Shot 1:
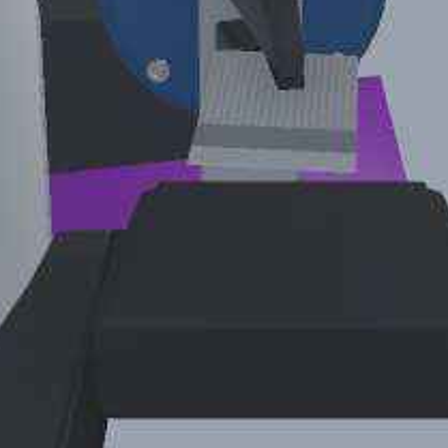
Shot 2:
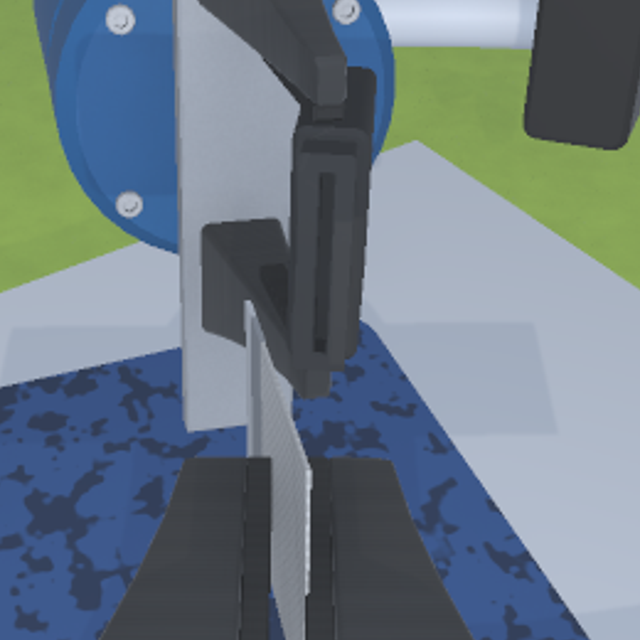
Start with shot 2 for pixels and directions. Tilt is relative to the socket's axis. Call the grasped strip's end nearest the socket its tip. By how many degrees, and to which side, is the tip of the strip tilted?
15° to the left
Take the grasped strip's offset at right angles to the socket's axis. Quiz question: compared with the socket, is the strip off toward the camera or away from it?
Away from it
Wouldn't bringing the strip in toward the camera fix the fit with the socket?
Yes
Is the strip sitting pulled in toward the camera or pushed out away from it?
Pushed out away from the camera, 4 mm.
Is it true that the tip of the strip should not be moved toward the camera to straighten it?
No
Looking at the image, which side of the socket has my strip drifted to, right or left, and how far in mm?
Left, 5 mm
